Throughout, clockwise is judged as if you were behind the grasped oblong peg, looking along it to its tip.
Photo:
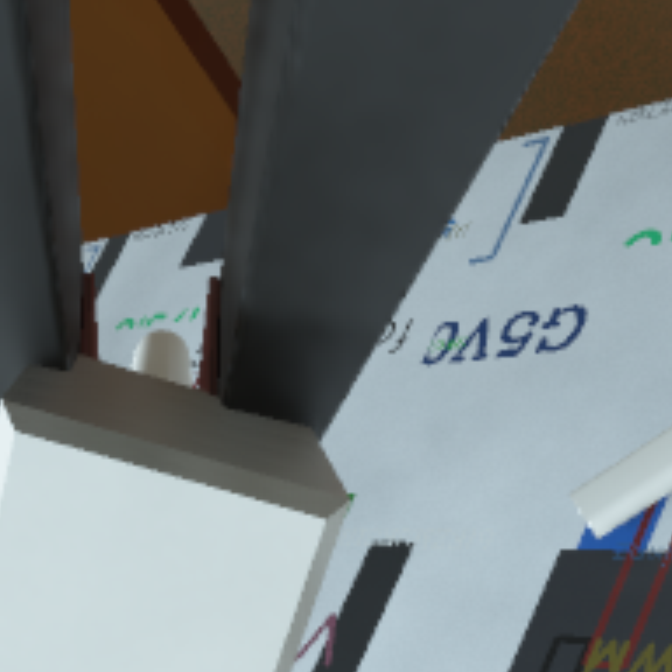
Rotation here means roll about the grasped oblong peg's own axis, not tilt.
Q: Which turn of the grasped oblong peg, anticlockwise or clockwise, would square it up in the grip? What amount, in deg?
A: Anticlockwise, 13 deg
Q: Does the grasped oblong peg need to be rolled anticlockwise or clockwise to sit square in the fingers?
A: Anticlockwise
